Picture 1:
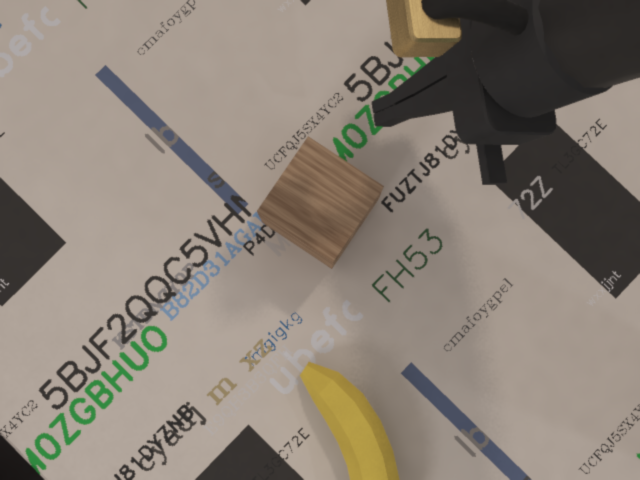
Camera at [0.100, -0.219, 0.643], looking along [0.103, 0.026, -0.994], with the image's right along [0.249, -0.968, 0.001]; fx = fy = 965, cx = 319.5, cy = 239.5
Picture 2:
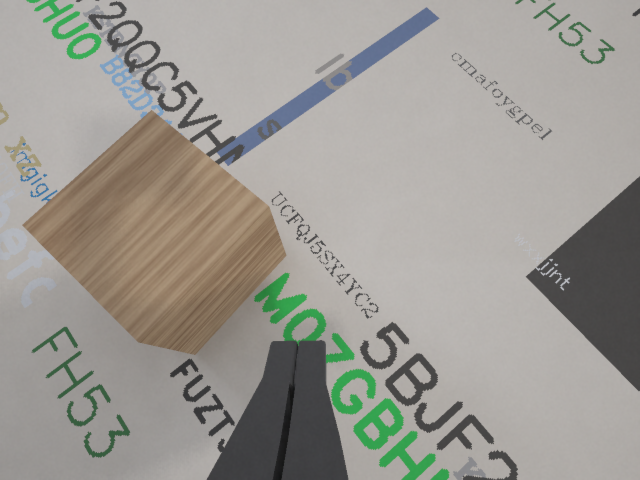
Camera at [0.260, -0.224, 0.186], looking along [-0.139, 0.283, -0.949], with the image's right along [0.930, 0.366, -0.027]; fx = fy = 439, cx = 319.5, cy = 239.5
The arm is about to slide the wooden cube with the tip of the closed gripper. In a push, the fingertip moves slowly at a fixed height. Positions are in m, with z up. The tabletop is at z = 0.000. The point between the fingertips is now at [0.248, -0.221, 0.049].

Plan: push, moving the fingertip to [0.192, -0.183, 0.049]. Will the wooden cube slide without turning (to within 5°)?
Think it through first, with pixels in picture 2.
The push goes from [298, 360] to [190, 192].
In picture 2, it goes mostly up.
The center of mass is at [175, 242]. Projected to the push's height, it's at [154, 223].
The push's line passes right of the center of mass.
Pushing up, right of the center of mass, turns it counterclockwise.
Answer: No.
